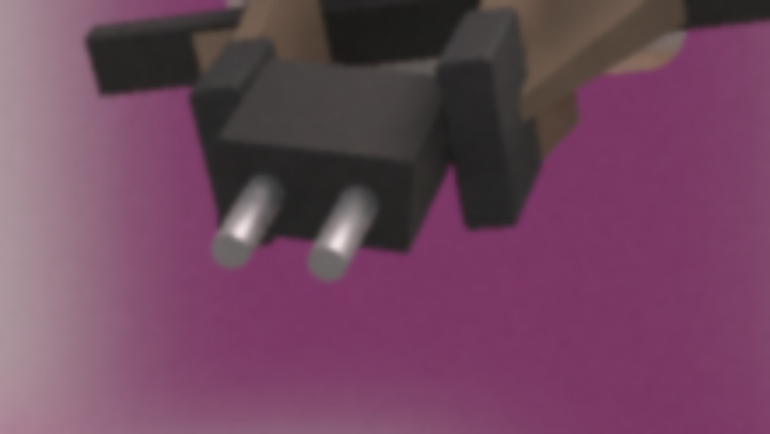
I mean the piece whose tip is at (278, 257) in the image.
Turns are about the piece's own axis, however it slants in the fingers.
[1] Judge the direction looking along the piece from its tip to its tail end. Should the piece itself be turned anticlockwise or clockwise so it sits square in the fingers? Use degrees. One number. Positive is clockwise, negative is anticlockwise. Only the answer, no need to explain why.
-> -13
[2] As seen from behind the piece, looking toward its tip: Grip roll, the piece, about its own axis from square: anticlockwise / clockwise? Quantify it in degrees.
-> 13° anticlockwise
